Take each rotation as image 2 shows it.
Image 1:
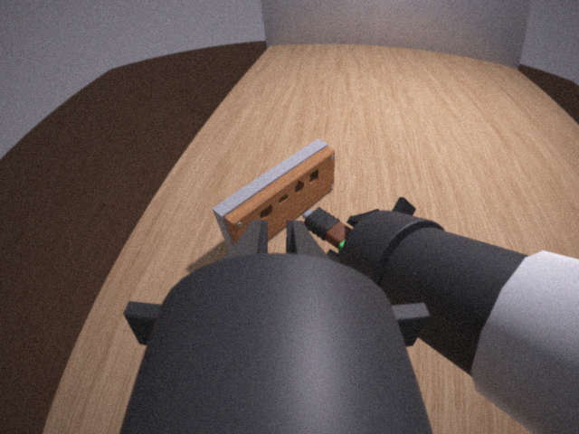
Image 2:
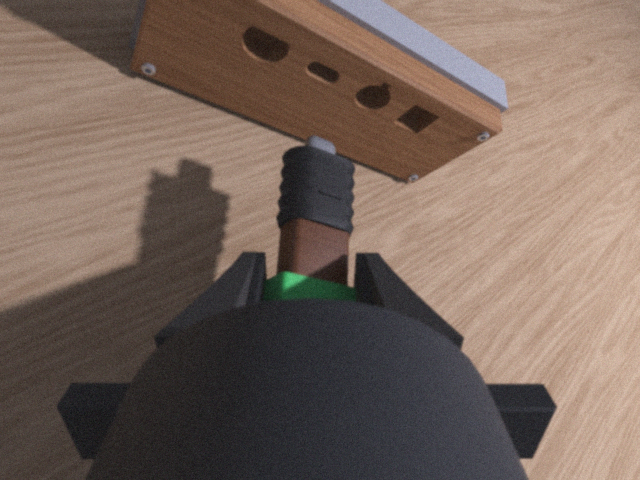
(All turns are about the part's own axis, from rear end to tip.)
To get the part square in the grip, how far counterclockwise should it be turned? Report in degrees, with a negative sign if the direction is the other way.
30
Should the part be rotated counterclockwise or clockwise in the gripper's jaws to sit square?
counterclockwise
